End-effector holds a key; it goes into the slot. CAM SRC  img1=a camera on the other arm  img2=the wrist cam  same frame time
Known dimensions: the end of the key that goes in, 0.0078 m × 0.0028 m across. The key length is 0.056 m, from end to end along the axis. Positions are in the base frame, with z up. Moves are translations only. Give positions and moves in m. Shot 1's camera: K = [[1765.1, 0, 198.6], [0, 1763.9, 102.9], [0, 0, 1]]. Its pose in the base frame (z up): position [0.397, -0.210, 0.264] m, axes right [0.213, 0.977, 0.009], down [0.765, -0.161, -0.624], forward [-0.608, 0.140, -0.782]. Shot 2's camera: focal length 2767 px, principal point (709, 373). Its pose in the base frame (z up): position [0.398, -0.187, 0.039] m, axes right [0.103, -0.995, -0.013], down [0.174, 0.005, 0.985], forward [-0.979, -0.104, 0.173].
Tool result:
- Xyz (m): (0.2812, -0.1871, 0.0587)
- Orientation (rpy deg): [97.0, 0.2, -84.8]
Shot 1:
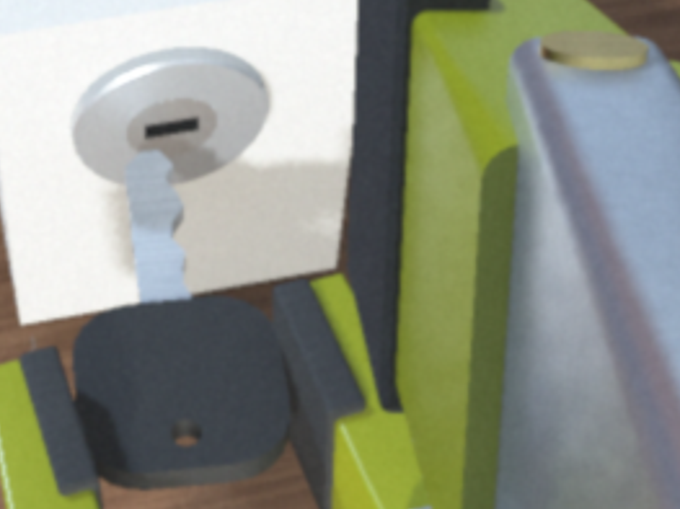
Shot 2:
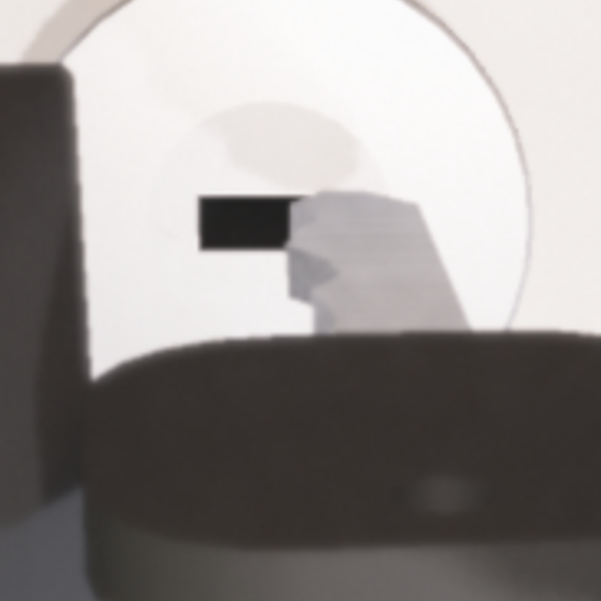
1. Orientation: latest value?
[97.0, 0.2, -84.8]
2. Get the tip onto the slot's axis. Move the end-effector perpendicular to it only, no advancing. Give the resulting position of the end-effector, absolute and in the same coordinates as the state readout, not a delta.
(0.2812, -0.1830, 0.0597)
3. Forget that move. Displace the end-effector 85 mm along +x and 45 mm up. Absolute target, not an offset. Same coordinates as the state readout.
(0.3662, -0.1871, 0.1037)
